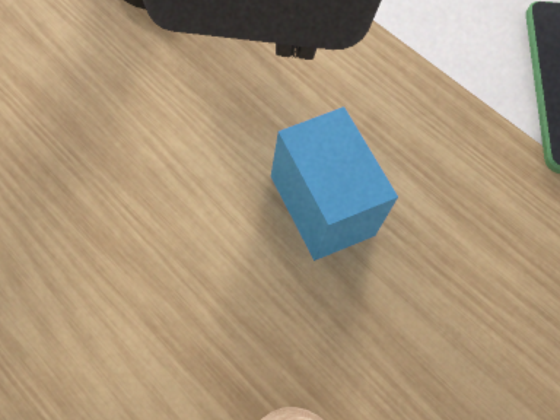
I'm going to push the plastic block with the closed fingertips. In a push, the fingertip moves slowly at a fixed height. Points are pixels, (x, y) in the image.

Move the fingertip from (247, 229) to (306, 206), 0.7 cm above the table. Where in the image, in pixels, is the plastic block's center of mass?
(328, 185)

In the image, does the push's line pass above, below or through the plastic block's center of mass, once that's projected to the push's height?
Through it

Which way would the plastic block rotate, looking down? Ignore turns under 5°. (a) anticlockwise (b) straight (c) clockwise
b
